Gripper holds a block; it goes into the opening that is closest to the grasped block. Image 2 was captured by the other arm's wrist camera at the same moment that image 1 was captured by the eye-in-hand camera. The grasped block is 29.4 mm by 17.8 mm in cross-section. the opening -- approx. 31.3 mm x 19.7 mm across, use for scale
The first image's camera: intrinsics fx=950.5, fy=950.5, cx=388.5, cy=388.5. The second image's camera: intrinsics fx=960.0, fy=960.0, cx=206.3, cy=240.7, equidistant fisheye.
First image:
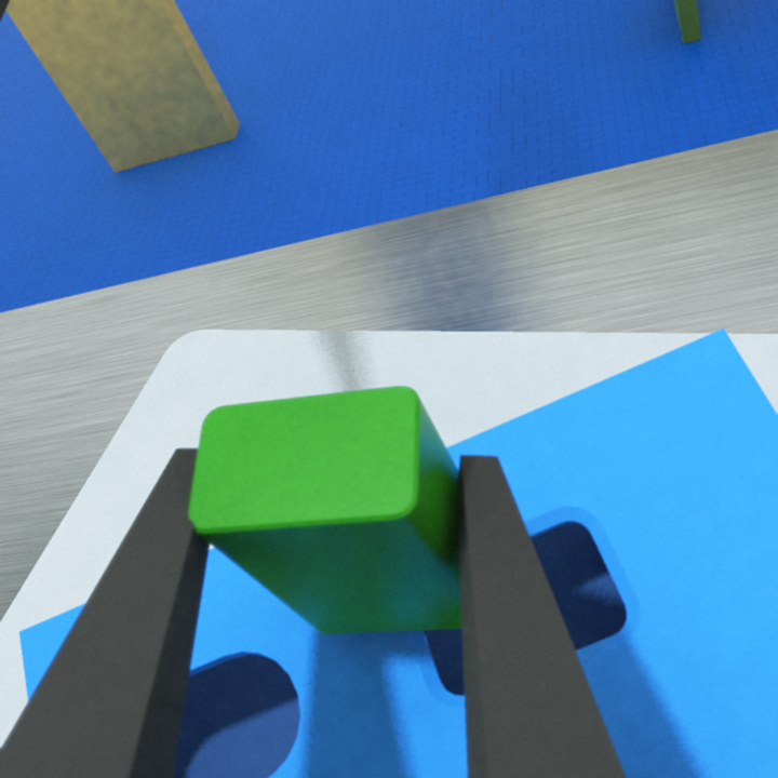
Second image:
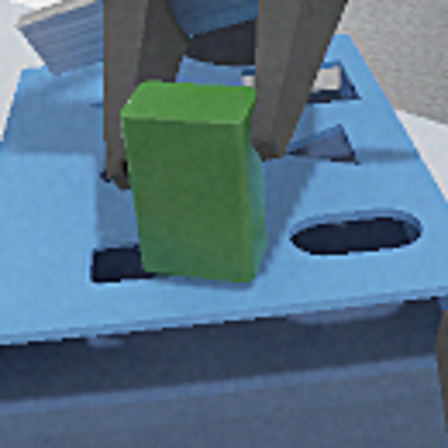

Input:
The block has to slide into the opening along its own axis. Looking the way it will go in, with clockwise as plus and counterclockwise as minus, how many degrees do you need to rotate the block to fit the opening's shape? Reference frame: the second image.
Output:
-20°

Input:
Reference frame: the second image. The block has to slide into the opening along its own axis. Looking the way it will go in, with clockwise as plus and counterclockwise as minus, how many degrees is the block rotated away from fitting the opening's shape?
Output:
+20°

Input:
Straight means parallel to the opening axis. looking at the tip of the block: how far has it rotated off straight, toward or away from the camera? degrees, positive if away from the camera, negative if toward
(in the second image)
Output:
+4°

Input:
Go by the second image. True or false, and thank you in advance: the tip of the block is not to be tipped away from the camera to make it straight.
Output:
True

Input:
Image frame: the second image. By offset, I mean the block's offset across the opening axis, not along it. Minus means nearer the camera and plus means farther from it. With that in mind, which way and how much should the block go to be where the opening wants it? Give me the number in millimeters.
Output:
+10 mm

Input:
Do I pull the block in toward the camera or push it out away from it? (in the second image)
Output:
Push it out away from the camera, 10 mm.
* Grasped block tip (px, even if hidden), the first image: (402, 577)
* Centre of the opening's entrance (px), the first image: (515, 604)
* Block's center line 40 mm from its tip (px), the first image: (316, 474)
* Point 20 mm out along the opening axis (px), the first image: (494, 571)
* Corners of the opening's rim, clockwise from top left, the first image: (404, 585), (581, 510), (635, 624), (445, 701)
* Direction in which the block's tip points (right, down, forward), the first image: [0.28, 0.49, 0.83]
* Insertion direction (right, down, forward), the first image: [0.26, 0.43, 0.87]
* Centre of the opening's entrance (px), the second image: (147, 254)
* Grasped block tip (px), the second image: (205, 257)
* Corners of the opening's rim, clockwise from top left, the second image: (91, 241), (203, 228), (208, 267), (88, 280)
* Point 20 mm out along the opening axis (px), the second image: (138, 188)
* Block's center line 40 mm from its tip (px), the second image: (191, 119)
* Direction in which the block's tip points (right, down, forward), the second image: [0.08, 0.80, 0.59]
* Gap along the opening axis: 3 mm
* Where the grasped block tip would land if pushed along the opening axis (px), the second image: (206, 268)
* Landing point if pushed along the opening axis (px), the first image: (407, 582)
